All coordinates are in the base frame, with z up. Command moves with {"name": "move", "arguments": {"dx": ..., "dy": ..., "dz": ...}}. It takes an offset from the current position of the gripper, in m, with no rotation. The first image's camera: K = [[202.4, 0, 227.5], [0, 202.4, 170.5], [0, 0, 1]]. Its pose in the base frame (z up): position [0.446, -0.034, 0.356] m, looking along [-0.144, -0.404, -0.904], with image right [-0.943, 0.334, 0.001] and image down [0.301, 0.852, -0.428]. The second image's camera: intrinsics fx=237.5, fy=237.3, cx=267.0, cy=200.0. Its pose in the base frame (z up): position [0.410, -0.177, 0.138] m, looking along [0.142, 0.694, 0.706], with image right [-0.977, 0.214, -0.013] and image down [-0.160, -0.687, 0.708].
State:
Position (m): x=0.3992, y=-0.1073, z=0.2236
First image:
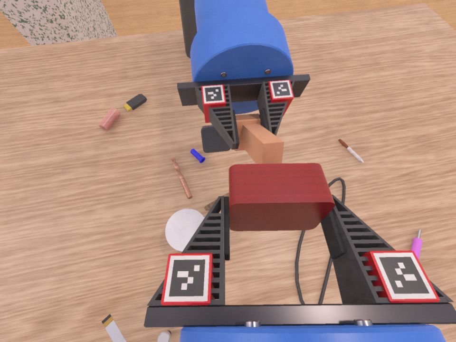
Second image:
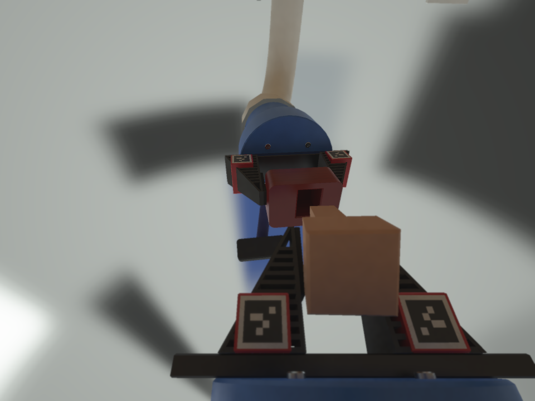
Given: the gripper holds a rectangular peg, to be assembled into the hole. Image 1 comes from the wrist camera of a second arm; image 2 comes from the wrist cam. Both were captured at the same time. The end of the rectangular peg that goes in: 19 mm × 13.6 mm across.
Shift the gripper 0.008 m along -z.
{"name": "move", "arguments": {"dx": 0.0000, "dy": 0.0000, "dz": -0.0080}}
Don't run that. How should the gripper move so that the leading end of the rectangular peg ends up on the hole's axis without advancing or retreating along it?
{"name": "move", "arguments": {"dx": 0.0018, "dy": -0.0009, "dz": 0.0014}}
